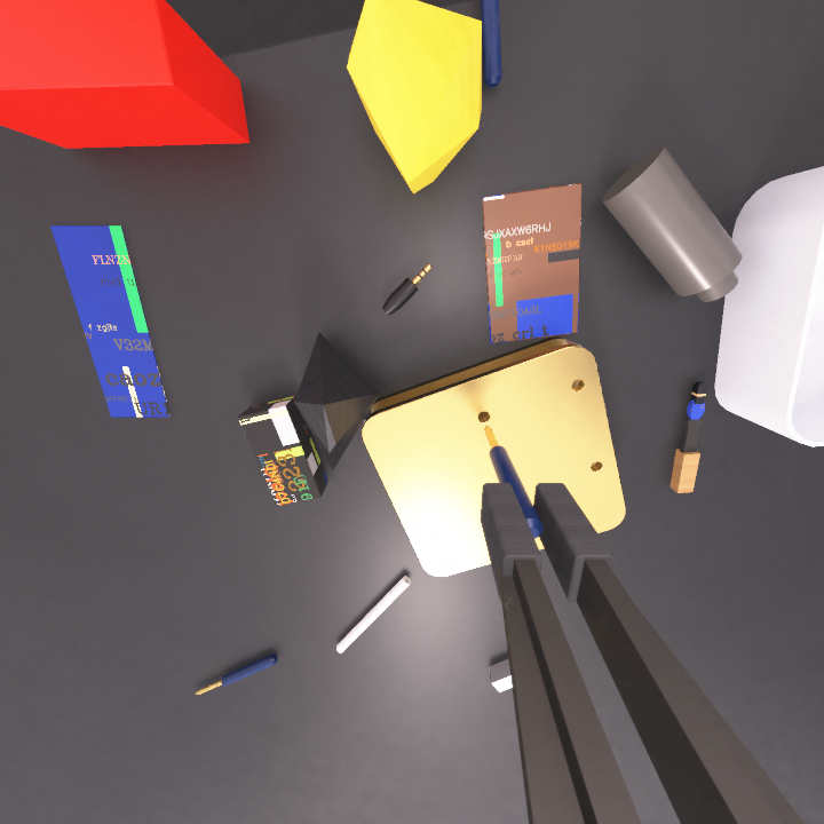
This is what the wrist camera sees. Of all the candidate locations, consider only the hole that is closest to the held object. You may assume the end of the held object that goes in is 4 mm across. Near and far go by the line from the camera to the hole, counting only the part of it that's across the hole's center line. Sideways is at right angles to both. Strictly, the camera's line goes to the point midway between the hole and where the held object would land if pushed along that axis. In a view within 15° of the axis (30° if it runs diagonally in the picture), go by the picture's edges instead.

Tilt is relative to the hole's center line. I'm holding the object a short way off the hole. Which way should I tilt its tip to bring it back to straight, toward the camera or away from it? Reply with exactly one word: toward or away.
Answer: toward
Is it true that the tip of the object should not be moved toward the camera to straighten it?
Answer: No
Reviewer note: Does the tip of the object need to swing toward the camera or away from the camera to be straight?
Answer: The tip needs to swing 2° toward the camera.
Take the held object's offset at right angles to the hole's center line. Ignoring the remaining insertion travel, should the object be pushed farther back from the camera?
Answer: No.
